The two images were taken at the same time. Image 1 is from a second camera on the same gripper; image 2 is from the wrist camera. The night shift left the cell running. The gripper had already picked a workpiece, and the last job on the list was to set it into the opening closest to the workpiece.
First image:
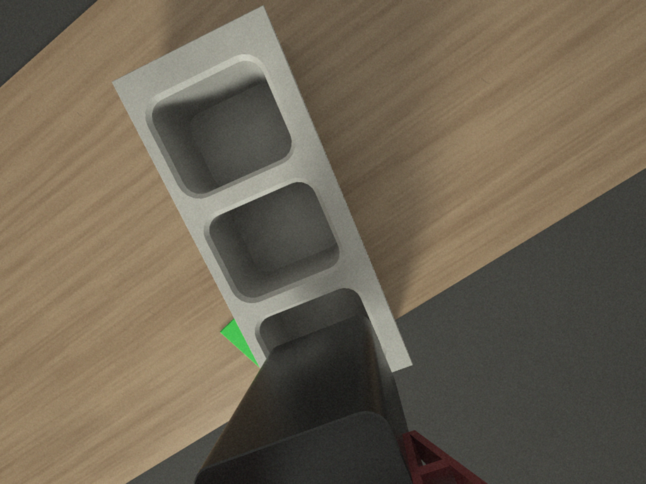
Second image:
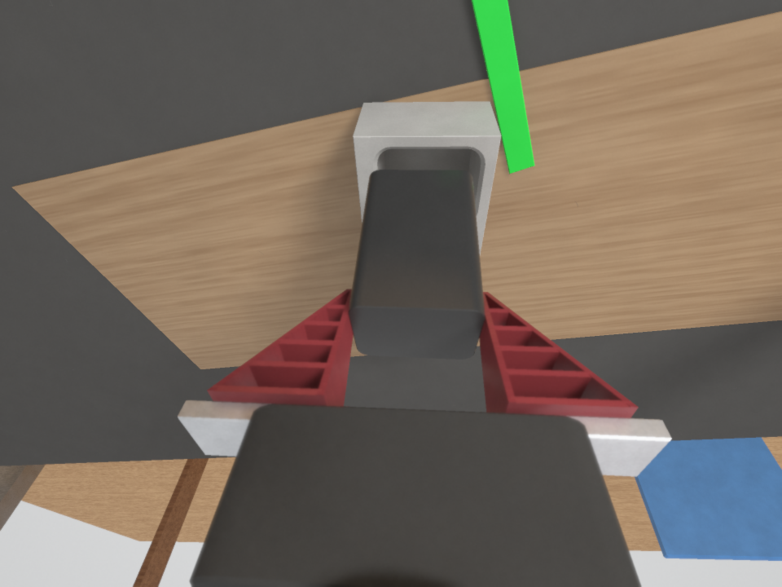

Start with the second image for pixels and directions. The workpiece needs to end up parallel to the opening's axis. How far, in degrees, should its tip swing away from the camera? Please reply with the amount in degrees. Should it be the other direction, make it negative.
9

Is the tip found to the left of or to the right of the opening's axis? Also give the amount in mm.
4 mm left

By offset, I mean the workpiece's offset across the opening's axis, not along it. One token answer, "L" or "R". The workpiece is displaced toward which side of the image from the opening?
L

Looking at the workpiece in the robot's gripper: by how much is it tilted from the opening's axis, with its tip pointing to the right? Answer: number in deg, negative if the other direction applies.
1

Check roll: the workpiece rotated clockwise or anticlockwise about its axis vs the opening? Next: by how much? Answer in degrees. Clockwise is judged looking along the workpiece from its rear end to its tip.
0 deg

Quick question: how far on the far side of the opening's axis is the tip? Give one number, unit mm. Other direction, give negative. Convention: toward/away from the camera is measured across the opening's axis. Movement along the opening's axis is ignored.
-5

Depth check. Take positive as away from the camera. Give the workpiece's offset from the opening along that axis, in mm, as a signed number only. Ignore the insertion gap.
-5

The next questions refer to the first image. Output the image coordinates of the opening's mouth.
[320, 342]

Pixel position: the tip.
[331, 370]

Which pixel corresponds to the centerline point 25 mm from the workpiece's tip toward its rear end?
[328, 399]

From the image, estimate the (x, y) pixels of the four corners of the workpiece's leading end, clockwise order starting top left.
[265, 350], [366, 311], [399, 391], [298, 427]

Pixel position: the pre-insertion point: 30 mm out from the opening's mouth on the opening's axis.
[318, 378]

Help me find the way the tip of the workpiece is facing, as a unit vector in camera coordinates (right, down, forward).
[0.08, -0.07, 0.99]

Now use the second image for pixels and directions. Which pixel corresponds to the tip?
[419, 201]

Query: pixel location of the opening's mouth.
[427, 189]

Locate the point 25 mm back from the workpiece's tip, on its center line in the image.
[418, 238]

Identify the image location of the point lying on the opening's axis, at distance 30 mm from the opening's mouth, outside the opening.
[427, 221]

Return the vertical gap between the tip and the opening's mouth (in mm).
20

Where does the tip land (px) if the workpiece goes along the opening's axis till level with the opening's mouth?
[420, 181]

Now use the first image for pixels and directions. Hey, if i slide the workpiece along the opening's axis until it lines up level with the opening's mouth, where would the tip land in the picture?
[331, 347]
